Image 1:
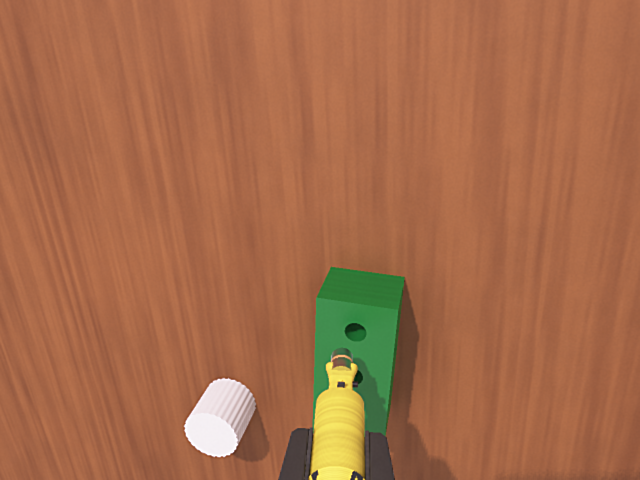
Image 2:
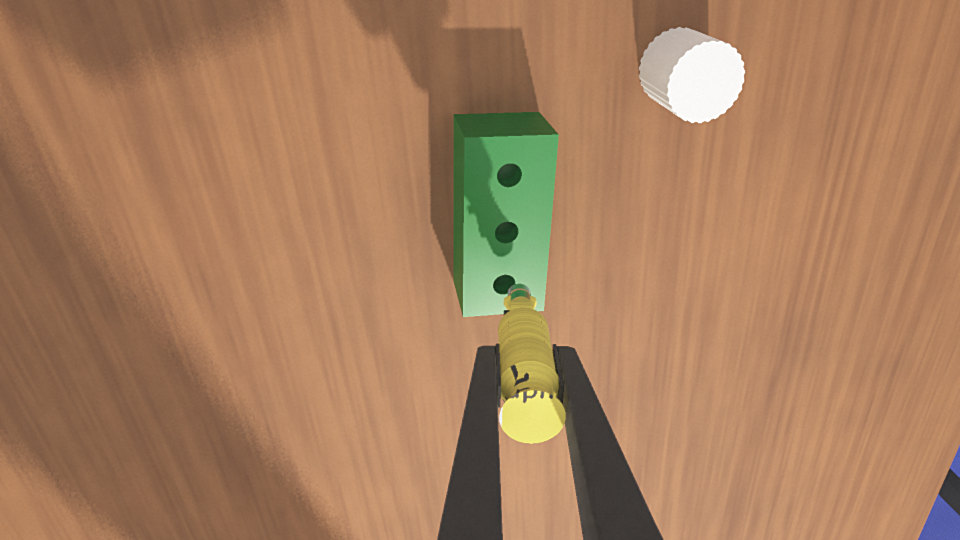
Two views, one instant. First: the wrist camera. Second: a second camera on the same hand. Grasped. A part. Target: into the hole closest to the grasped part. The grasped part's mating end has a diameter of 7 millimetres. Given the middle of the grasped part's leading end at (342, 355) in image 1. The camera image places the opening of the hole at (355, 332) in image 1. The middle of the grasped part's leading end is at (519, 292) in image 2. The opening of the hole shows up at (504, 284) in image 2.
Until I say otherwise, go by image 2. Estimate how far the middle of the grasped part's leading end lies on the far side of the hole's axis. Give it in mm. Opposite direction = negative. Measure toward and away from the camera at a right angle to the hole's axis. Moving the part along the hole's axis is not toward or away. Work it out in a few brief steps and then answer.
Image 2: leading end at (519, 292), hole at (504, 284)
Image 1: leading end at (342, 355), hole at (355, 332)
Let g be the gap along the axis, d the offset away from image 2's camera, and s the offset to the right in image 2
s ≈ 3.3 mm
In image 2 it looks 3.9 mm out along the axis: 0.55 g + 0.83 d - 0.01 s = 3.9
In image 1 it looks 8.3 mm out along the axis: 0.58 g - 0.69 d + 0.43 s = 8.3
Solving: g = 9.8 mm, d = -1.7 mm
=> -1.7

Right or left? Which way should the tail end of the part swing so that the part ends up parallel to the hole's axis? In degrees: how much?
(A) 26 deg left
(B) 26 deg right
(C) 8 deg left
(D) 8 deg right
D

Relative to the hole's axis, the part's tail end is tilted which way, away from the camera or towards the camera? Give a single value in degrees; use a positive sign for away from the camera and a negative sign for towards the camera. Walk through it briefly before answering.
If it were straight, the part would be seen about 35° from end-on
It's seen about 28° from end-on
Its tail end leans 35 - 28 = 7° towards the camera, so its leading end points away from the camera
=> -7
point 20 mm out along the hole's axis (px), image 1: (343, 369)
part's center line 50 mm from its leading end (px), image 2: (529, 393)
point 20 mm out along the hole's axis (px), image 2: (518, 319)
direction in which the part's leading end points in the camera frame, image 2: [0.00, -0.44, 0.90]
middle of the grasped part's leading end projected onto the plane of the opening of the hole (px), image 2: (512, 276)
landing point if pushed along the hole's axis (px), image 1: (347, 338)
